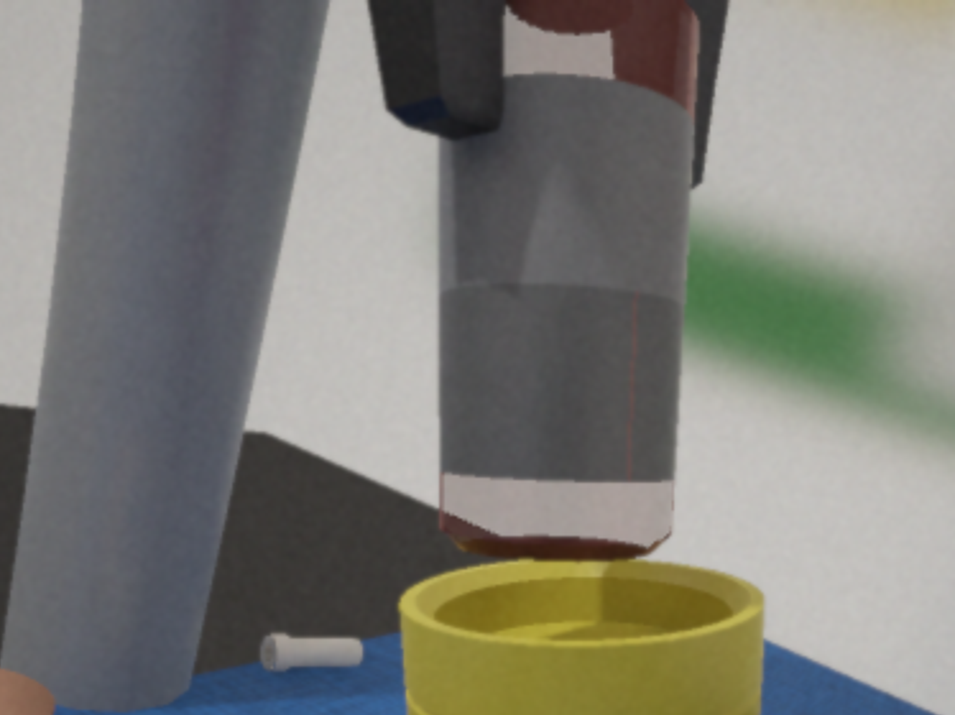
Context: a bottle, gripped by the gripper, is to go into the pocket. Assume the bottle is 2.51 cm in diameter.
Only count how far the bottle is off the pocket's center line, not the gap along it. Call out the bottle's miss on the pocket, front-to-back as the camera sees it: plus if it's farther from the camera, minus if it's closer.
-5 mm
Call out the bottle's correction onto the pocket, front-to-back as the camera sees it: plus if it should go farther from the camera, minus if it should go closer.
+5 mm
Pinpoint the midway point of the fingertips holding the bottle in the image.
(568, 164)
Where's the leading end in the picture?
(556, 547)
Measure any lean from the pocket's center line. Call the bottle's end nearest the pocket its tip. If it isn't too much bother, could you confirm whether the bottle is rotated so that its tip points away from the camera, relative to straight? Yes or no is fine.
No
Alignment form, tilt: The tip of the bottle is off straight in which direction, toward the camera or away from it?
The tip is off straight by 3° toward the camera.
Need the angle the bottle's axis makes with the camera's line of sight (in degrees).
82°
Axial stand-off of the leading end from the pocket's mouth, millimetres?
6 mm
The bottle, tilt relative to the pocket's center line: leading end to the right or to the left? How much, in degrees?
left, 2°
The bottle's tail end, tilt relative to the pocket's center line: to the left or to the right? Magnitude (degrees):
right, 2°
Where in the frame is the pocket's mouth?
(583, 592)
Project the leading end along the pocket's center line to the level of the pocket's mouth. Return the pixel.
(557, 603)
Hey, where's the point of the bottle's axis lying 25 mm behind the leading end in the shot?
(562, 306)
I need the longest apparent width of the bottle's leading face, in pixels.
193 px
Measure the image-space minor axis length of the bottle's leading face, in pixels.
26 px
